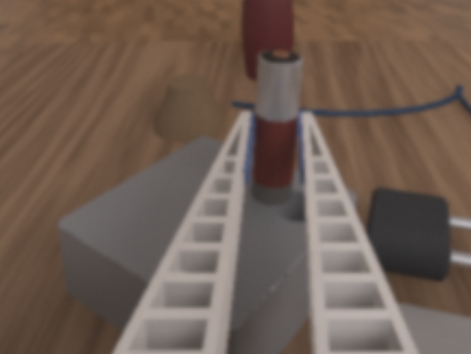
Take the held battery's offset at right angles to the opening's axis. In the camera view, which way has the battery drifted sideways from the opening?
To the left
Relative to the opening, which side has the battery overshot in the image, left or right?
Left
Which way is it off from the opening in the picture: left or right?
Left
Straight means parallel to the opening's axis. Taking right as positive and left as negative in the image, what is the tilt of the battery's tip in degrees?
-4°
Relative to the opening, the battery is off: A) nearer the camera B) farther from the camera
B
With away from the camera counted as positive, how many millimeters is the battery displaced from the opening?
3.9 mm
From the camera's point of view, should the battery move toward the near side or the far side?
Toward the near side.
